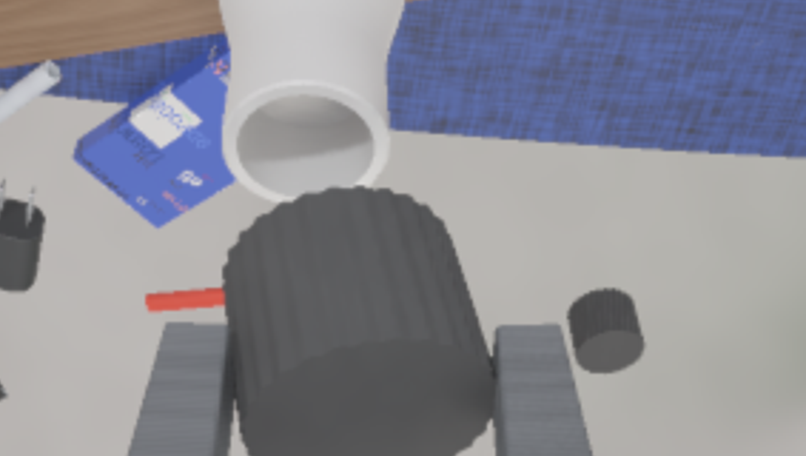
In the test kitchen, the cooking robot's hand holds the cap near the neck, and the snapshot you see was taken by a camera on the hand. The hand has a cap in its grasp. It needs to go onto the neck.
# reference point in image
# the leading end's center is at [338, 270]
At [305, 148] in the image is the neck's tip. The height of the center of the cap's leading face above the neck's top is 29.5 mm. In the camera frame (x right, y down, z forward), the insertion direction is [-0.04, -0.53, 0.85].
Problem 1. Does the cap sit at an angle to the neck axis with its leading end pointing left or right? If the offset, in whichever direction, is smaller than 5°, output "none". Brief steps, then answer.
Leading end at [338, 270]
20 mm back along its center line: [364, 385]
If it were straight, that would be at [339, 386]
The difference has a component of 24.7 px right
At about 8.0 px/mm, that's 24.7 / 8.0 = 3.1 mm
Its rear end leans asin(3.1 / 20) = 9° that way, so its leading end points left
Answer: Left
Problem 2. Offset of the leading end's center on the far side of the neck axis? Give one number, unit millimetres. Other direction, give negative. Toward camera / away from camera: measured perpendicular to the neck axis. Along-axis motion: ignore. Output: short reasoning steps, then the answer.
Leading end at [338, 270], neck at [305, 148]
Gap along the axis ≈ 29.5 mm
Pushed straight on, it lands at [338, 133]
Its miss has a component of 16.2 px closer to the camera
Scale that way ≈ 4.77 px/mm
Offset = 16.2 / 4.77 = 3.4 mm
Answer: -3.4
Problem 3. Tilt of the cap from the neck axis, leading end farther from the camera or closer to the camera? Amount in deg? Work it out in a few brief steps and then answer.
Leading end at [338, 270]
20 mm back along its center line: [364, 385]
If it were straight, that would be at [339, 386]
The difference has a component of 0.0 px closer to the camera
At about 4.69 px/mm, that's 0.0 / 4.69 = 0.0 mm
Its rear end leans asin(0.0 / 20) = 0° that way
Answer: 0°
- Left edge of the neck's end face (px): [224, 146]
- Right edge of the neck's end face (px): [386, 150]
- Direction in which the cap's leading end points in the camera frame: [-0.19, -0.53, 0.83]
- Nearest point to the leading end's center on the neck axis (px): [301, 286]
